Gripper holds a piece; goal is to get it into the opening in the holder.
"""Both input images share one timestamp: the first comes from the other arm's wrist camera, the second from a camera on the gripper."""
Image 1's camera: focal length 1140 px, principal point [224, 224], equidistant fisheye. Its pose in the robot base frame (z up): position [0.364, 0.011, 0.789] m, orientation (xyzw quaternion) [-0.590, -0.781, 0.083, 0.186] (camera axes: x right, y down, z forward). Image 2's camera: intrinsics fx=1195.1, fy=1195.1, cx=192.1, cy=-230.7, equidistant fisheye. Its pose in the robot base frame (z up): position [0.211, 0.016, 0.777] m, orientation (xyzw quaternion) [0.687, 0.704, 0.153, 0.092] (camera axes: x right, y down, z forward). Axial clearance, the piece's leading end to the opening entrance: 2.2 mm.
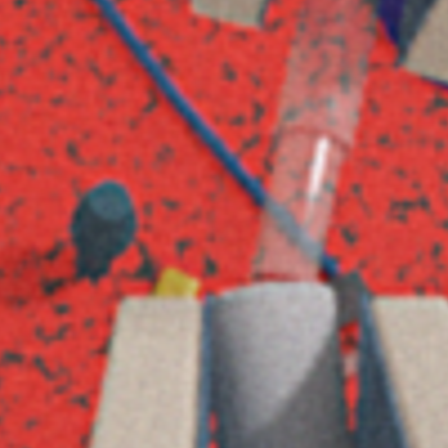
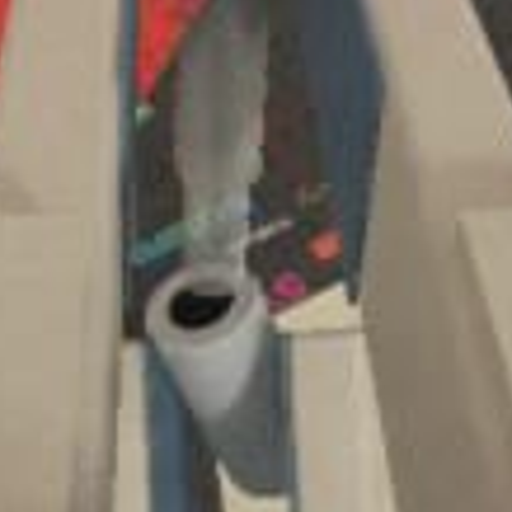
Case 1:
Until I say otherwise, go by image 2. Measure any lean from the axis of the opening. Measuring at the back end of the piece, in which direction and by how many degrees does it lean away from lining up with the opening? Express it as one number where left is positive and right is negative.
-19°
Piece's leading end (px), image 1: [281, 286]
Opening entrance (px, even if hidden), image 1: [266, 300]
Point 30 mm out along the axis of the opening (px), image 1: [235, 63]
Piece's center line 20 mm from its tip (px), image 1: [313, 135]
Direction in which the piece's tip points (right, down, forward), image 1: [-0.22, 0.90, -0.38]
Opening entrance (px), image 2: [200, 304]
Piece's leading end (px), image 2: [212, 276]
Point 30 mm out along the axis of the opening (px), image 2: [117, 130]
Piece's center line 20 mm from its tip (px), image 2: [217, 154]
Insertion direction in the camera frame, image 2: [0.31, 0.88, 0.35]
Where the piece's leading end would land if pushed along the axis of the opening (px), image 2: [218, 287]
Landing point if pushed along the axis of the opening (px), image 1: [283, 304]

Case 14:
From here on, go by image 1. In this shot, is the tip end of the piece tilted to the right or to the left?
It's tilted to the left.

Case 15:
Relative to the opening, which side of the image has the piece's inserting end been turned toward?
Left
